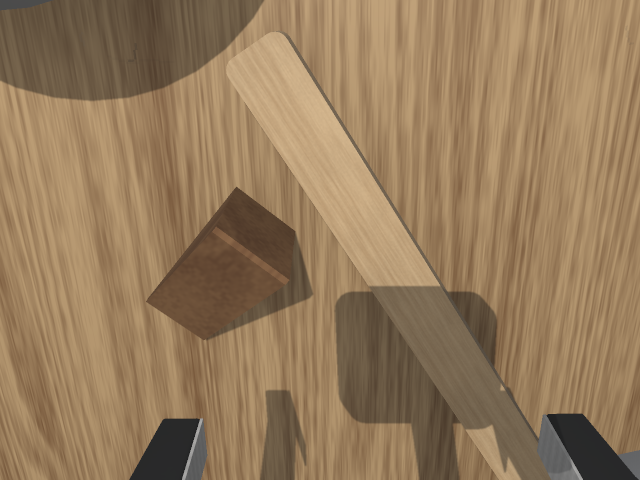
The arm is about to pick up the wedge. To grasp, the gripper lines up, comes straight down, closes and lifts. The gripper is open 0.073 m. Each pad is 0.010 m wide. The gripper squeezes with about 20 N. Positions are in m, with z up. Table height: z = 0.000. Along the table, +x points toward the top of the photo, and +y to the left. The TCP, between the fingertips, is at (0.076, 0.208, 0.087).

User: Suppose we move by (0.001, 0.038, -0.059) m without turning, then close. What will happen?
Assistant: It slips out of the fingers as they lift.
